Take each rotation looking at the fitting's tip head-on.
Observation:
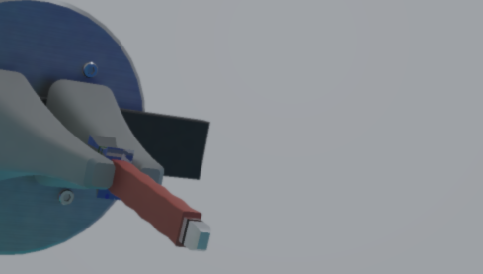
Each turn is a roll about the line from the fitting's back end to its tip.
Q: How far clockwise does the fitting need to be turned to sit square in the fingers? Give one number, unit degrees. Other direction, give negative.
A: -0.6
